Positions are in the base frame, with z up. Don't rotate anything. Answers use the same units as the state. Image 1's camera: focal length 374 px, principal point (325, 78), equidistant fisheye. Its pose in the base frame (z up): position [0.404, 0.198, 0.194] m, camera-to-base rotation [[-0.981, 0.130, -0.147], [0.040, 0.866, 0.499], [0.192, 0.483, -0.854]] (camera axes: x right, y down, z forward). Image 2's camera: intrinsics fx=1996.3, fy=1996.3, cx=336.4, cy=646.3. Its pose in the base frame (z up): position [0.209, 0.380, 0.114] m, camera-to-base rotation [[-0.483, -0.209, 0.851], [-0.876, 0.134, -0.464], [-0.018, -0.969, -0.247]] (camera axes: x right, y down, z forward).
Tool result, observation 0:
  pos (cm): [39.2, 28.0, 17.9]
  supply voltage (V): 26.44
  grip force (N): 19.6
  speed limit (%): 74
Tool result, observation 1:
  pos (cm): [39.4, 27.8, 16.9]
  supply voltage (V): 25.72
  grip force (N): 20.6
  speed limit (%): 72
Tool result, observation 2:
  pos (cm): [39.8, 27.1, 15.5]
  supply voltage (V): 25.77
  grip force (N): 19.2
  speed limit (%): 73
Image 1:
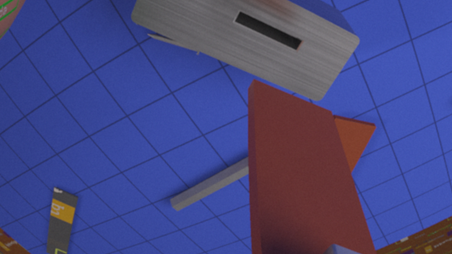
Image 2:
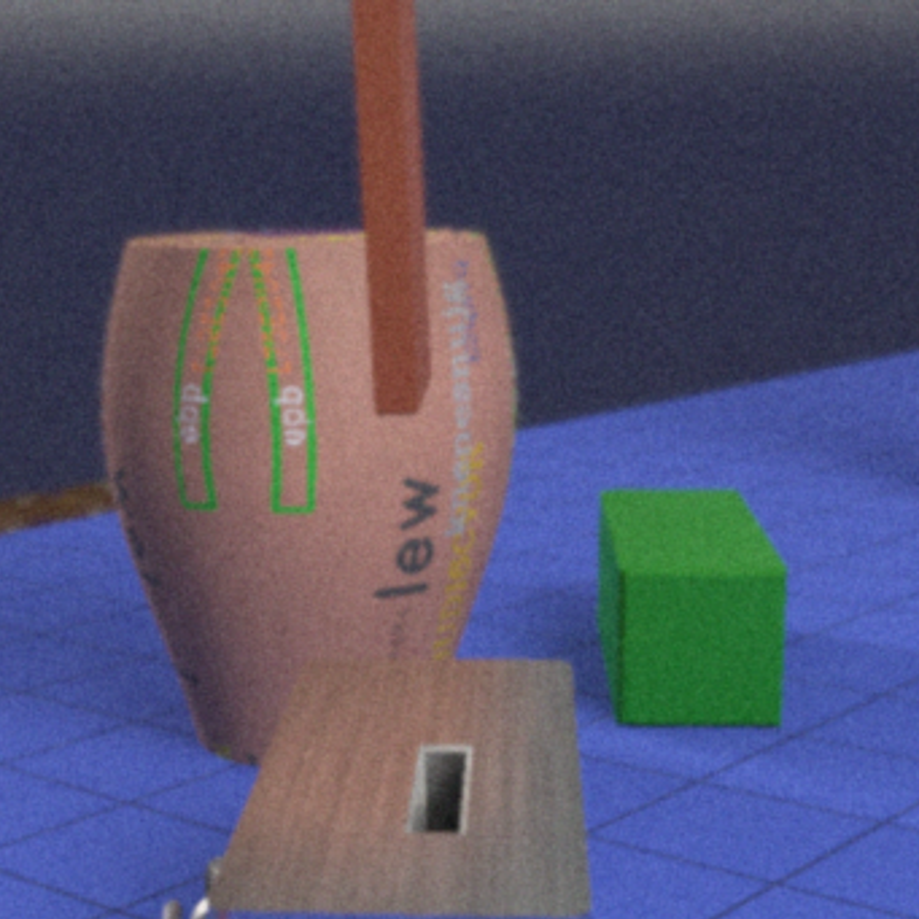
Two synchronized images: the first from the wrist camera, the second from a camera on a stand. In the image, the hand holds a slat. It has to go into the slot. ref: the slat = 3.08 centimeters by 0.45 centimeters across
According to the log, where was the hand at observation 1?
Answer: [39.4, 27.8, 16.9]
